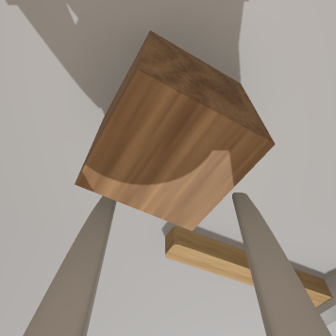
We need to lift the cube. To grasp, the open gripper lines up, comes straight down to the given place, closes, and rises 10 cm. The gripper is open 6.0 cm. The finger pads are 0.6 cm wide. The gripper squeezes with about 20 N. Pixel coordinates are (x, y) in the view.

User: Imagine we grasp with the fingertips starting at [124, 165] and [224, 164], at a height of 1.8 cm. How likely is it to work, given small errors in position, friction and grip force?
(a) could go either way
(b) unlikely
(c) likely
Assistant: b
